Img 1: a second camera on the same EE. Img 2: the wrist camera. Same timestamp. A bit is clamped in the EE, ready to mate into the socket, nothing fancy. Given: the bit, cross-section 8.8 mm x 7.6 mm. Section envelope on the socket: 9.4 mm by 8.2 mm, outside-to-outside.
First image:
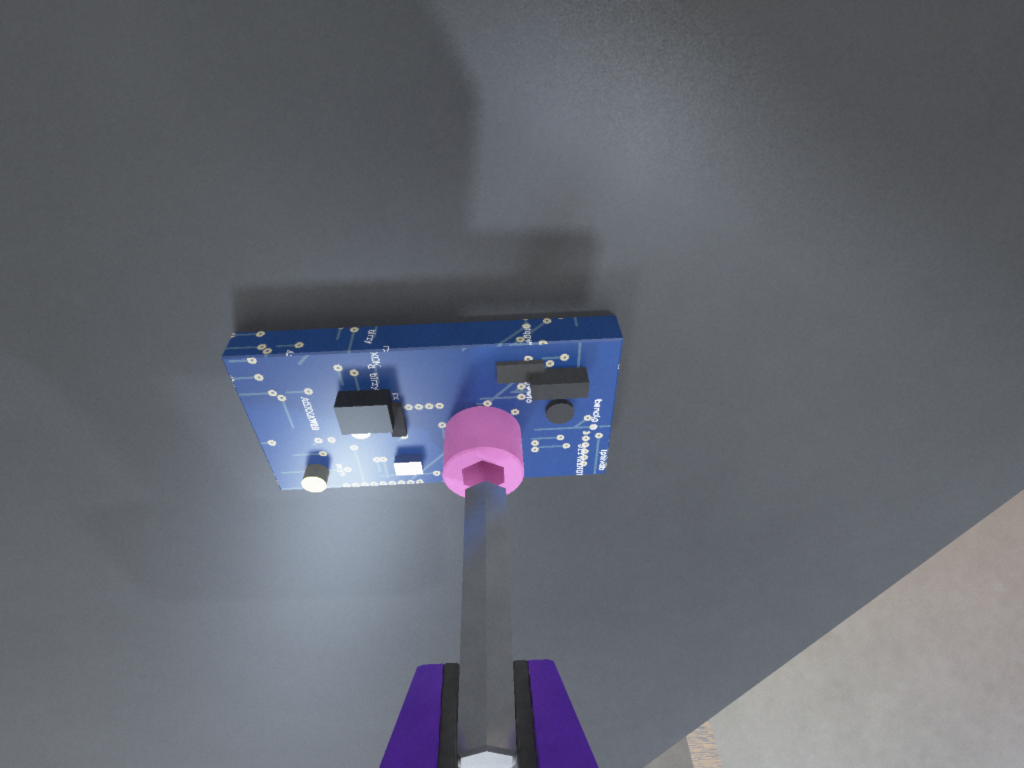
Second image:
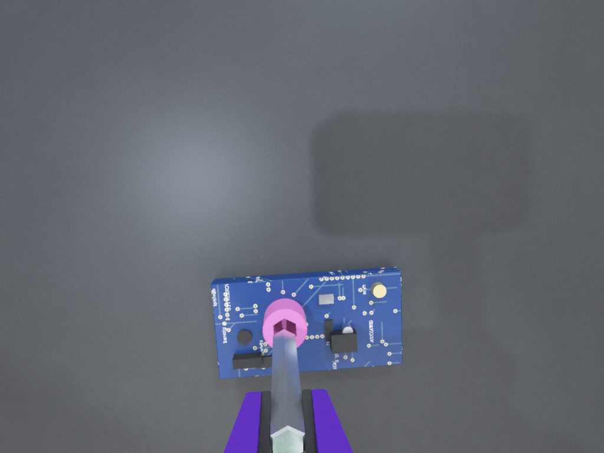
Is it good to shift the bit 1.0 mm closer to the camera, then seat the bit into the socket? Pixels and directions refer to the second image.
Not yet. Tilt the bit's rear end 2.9 deg closer to the camera, pivoting on its leading end. Twist it 2.4 deg counterclockwise, as seen from its rear end. Then make that move, and slide it straight in.
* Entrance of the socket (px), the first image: (483, 476)
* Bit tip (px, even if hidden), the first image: (485, 494)
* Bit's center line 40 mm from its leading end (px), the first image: (486, 722)
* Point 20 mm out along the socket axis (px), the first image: (484, 567)
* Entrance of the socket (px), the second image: (284, 330)
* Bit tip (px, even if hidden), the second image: (284, 340)
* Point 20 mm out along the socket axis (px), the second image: (285, 359)
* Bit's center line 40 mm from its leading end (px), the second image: (287, 428)
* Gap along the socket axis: 5.2 mm
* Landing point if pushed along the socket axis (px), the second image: (283, 333)
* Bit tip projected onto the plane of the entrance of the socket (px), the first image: (485, 472)

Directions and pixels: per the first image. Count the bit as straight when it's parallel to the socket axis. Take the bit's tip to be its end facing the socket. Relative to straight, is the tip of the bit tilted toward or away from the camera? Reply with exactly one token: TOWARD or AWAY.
AWAY
